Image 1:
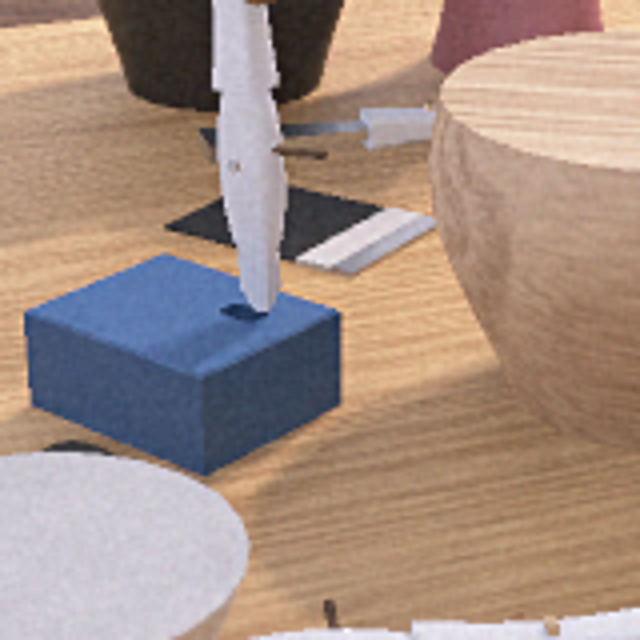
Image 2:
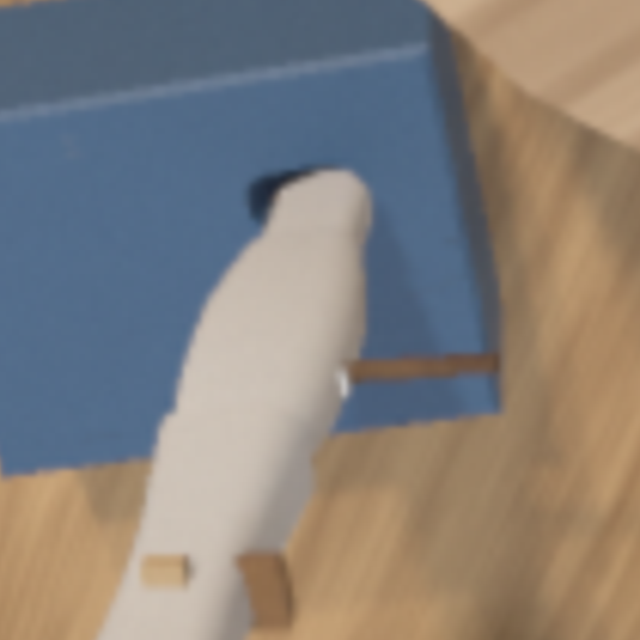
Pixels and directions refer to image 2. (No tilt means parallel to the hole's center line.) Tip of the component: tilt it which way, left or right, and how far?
7.8° to the left
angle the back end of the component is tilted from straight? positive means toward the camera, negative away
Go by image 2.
+1.7°
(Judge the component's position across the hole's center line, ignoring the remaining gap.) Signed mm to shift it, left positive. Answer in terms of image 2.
2 mm
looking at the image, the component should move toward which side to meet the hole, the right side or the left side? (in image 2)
the left side
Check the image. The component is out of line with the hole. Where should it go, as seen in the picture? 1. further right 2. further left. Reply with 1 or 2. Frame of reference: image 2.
2
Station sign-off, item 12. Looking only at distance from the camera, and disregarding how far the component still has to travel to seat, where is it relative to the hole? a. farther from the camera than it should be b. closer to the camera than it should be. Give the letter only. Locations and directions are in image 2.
b
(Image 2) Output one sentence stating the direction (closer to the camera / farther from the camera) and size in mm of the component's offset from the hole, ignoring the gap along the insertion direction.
The component is 2 mm closer to the camera.
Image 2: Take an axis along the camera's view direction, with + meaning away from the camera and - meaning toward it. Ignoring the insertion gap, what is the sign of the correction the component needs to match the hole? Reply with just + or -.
+
